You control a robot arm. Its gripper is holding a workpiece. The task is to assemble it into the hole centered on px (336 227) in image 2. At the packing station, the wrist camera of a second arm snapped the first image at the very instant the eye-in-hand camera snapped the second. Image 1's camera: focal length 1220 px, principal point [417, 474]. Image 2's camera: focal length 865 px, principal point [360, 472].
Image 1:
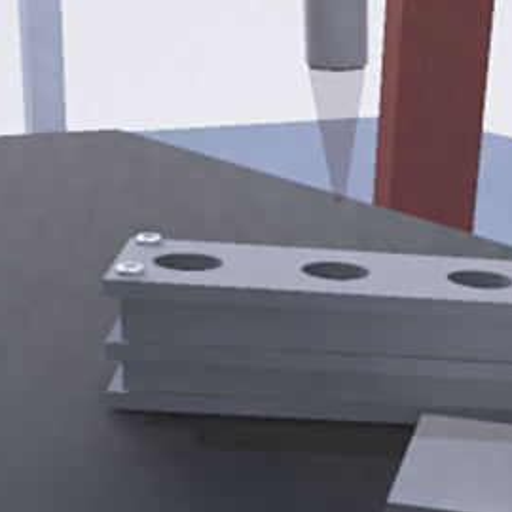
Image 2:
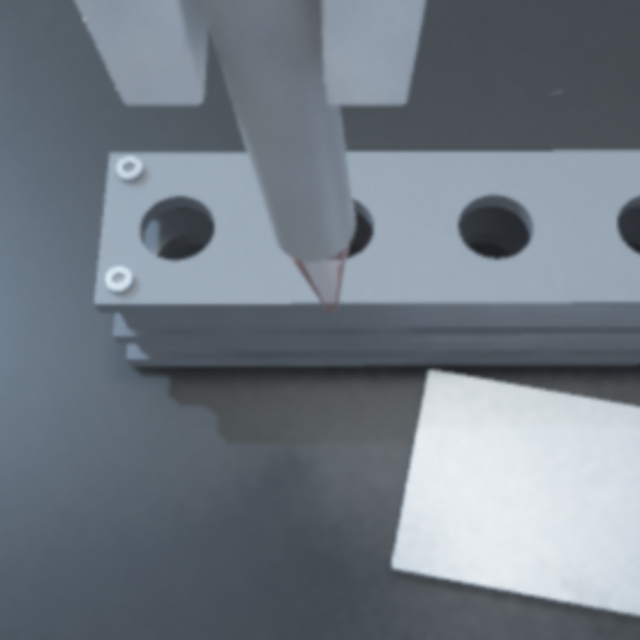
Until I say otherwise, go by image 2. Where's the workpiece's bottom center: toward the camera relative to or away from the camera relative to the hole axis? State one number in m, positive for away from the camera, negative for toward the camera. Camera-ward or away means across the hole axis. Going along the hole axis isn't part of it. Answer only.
-0.0348

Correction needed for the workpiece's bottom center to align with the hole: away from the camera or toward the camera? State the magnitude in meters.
0.0348 m away

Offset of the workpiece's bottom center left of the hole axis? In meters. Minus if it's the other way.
0.0019

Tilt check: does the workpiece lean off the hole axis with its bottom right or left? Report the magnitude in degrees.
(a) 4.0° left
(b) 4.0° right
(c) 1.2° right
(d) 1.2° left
b
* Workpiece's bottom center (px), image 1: [339, 201]
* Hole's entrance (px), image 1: [335, 270]
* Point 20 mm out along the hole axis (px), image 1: [339, 191]
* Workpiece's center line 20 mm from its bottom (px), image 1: [337, 107]
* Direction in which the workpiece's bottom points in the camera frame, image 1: [-0.01, 0.89, 0.46]
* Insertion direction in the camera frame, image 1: [-0.08, 0.91, 0.41]
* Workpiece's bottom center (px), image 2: [331, 307]
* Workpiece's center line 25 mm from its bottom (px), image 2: [316, 238]
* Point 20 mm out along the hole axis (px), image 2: [334, 171]
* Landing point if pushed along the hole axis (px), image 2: [335, 363]
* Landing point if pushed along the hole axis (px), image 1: [334, 310]

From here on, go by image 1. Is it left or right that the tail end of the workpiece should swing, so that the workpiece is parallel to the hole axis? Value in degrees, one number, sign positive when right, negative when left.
3.9

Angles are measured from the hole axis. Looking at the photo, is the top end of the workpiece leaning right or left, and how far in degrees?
Left, 3.9°

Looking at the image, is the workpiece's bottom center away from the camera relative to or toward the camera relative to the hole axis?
Toward

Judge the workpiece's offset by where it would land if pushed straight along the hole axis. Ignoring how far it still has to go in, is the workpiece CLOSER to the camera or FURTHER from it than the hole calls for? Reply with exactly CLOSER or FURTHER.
CLOSER
